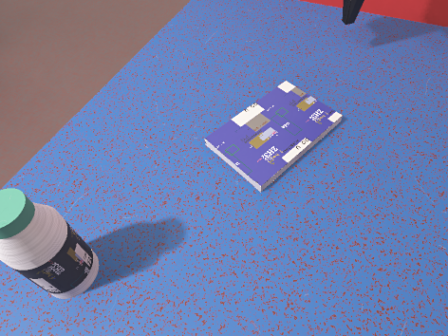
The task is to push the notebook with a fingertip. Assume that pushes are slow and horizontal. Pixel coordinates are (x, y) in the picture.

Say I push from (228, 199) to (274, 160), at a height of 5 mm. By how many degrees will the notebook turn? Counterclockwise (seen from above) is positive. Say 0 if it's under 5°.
12
